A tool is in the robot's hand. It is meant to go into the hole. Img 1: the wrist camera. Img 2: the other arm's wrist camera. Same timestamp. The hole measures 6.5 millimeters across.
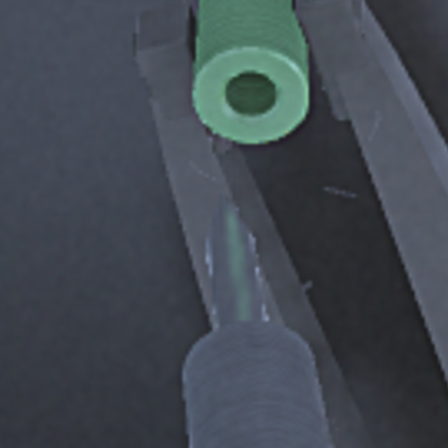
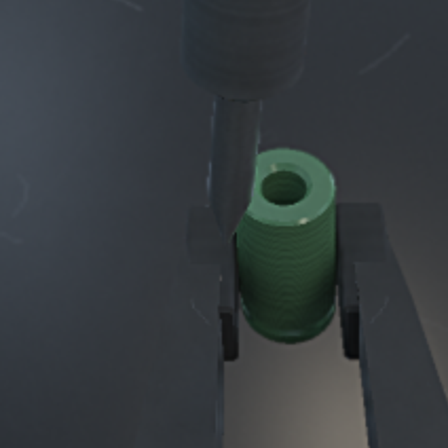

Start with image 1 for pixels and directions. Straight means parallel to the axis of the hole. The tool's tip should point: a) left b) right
b

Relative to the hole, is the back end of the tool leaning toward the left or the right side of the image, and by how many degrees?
Toward the right side, 7 degrees

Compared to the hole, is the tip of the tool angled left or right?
Left.

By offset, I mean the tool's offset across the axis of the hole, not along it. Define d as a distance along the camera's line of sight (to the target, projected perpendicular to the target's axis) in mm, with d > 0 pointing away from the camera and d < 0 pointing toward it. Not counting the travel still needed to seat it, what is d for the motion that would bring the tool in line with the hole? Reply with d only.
-13.5

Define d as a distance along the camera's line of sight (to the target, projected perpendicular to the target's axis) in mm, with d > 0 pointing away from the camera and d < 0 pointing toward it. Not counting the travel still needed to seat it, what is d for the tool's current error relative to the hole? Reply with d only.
13.5

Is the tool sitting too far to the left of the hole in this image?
Yes

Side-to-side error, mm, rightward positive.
-3.2 mm

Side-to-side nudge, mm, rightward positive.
3.2 mm
